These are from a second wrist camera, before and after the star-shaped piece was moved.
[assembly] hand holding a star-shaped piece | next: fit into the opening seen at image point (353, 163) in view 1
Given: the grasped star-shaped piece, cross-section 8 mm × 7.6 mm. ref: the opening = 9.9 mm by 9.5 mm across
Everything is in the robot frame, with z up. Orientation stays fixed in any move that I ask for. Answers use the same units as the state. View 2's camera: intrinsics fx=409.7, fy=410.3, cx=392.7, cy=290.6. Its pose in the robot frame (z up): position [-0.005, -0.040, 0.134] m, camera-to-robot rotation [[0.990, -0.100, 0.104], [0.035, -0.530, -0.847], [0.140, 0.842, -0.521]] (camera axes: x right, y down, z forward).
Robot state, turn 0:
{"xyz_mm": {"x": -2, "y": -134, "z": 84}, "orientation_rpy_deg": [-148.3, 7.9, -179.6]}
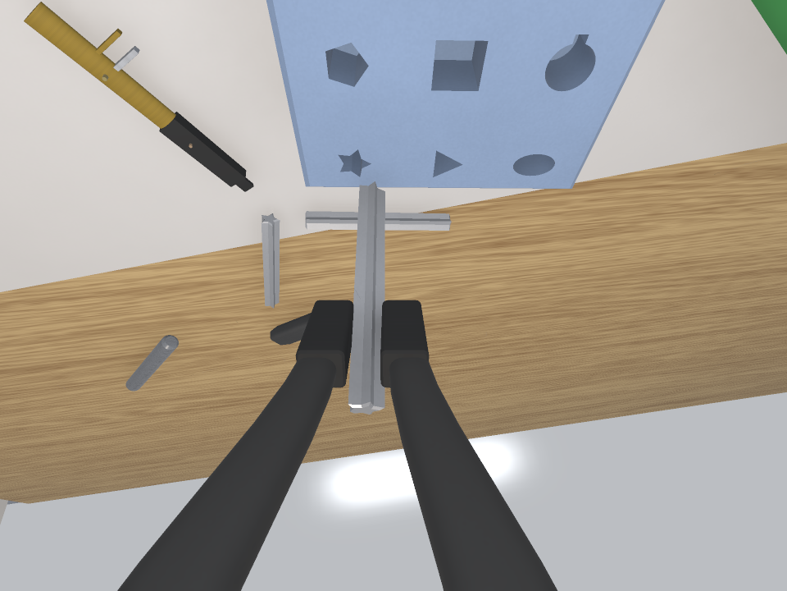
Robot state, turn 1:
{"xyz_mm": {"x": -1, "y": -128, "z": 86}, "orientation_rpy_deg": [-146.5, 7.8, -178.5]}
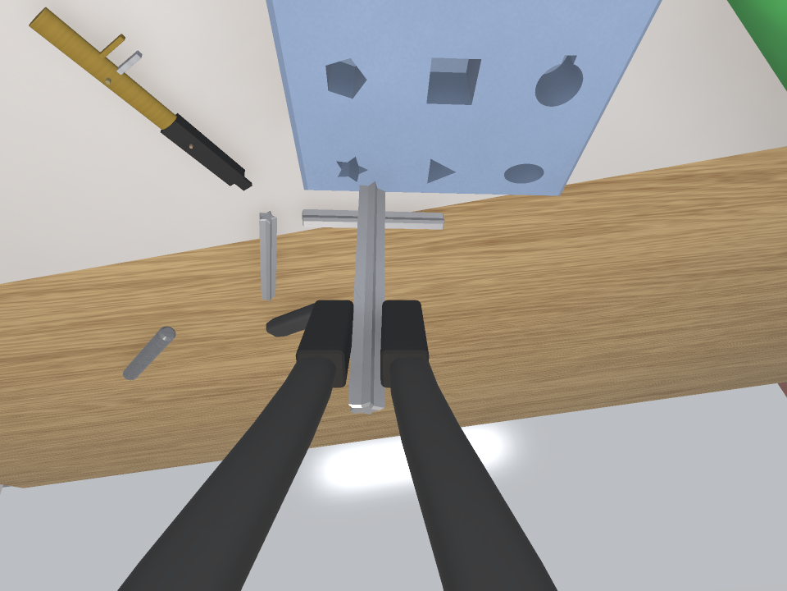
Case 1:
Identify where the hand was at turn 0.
{"x": -2, "y": -134, "z": 84}
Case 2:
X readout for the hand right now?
-1 mm
